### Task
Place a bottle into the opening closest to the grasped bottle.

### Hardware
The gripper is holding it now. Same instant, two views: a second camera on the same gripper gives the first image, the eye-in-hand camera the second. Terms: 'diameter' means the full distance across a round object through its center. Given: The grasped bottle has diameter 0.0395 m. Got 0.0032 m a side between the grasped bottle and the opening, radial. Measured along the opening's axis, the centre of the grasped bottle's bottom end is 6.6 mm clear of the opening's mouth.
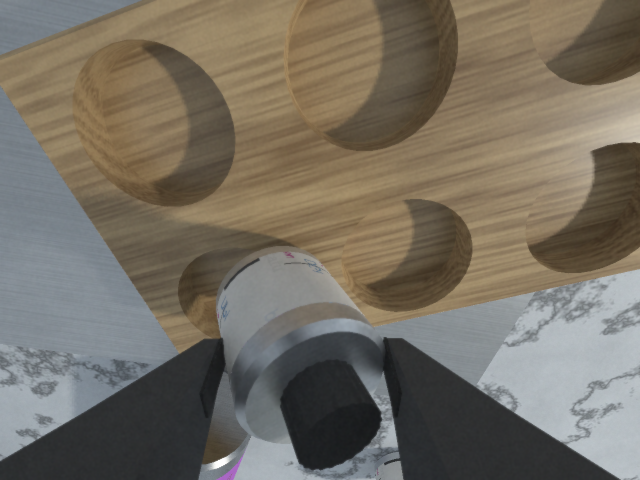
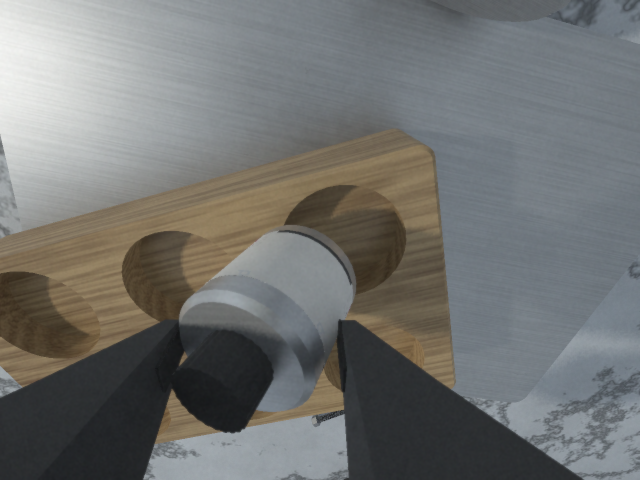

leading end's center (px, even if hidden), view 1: (273, 294)
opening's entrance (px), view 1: (239, 300)
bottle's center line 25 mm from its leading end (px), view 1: (296, 342)
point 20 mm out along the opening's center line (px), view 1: (226, 339)
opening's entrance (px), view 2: (343, 245)
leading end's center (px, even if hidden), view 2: (303, 273)
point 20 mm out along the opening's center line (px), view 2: (348, 276)
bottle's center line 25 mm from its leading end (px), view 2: (270, 317)
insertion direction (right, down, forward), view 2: [-0.01, -0.47, 0.89]
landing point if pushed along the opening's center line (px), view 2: (304, 263)
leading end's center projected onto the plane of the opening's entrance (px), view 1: (275, 283)

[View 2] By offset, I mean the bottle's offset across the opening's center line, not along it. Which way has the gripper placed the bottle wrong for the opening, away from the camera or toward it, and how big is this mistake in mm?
Away from the camera, 6.6 mm.

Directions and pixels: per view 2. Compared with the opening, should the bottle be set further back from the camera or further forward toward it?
Further forward

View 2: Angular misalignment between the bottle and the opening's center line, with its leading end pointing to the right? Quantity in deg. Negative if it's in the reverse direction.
21.5

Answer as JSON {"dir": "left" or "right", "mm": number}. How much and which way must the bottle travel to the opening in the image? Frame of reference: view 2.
{"dir": "right", "mm": 14.9}

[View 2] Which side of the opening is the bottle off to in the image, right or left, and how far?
Left, 14.9 mm

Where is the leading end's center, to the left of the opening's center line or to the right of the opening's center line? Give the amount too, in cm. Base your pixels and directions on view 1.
1.14 cm right

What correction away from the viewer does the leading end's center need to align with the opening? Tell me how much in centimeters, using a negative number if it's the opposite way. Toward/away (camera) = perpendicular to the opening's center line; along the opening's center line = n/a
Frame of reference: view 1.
1.17

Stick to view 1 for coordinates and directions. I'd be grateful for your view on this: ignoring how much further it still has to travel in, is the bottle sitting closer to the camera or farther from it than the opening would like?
closer
